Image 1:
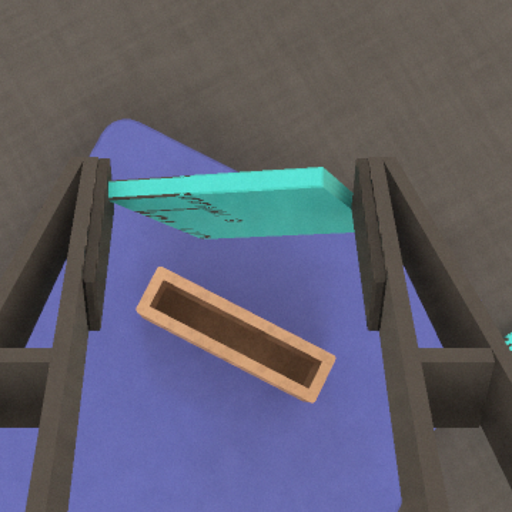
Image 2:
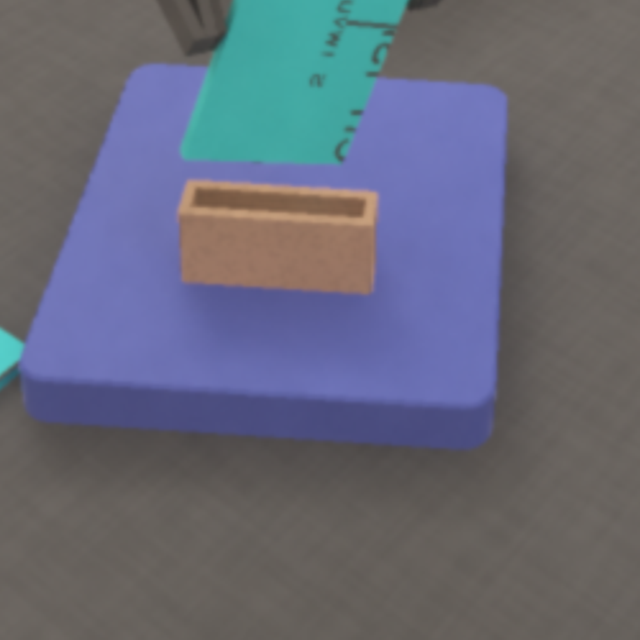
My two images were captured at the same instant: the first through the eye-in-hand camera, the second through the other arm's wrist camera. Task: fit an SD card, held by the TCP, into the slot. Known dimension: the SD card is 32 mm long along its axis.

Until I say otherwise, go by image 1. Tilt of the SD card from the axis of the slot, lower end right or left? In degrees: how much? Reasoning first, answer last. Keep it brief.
Lower end at [288, 227]
30 mm back along its center line: [216, 186]
If it were straight, that would be at [310, 187]
The difference has a component of 92.6 px left
At about 9.44 px/mm, that's 92.6 / 9.44 = 9.8 mm
Its tail end leans asin(9.8 / 30) = 19° that way, so its lower end points right
Final answer: 19° right

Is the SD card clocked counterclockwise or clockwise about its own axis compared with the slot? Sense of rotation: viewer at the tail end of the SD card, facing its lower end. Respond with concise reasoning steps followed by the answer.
Across its lower end, its midline runs from [288, 219] to [288, 235]
Matched to the slot, that would run from [291, 220] to [285, 234]
So it's rolled about 27° counterclockwise
Final answer: counterclockwise

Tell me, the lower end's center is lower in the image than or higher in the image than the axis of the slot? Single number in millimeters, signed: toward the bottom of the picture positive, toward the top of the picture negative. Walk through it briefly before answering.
Lower end at [288, 227], slot at [235, 333]
Gap along the axis ≈ 20.5 mm
Pushed straight in, it lands at [278, 246]
Its miss has a component of 87.1 px toward the top of the picture
Scale that way ≈ 6.76 px/mm
Offset = 87.1 / 6.76 = 12.9 mm
Final answer: -12.9

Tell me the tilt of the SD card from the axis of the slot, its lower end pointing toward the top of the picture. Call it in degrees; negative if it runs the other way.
-1

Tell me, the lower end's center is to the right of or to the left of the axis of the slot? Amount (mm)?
6.4 mm right
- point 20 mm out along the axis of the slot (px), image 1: [240, 326]
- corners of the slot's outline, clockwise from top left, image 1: [163, 279], [322, 361], [309, 389], [149, 306]
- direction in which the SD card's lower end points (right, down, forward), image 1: [0.31, 0.20, 0.93]
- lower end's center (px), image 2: [262, 158]
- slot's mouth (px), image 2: [278, 202]
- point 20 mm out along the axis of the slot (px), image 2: [277, 97]
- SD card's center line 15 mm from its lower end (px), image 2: [296, 68]
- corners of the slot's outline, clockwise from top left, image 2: [195, 187], [366, 198], [363, 218], [190, 206]
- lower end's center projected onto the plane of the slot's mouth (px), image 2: [264, 269]

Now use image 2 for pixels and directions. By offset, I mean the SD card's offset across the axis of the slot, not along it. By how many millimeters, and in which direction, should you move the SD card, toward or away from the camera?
14.2 mm away from the camera

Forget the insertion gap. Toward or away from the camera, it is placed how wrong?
Too much toward the camera
